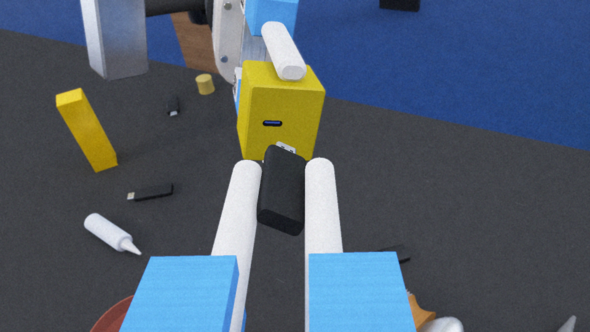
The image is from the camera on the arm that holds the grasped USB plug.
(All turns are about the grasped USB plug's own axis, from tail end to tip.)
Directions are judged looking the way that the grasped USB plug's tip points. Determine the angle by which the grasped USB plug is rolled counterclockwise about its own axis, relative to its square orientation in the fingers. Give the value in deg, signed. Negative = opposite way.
-30

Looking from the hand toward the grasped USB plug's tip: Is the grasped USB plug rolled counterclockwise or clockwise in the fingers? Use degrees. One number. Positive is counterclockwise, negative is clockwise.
-30

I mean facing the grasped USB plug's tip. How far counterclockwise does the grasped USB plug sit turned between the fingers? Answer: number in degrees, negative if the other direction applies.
30
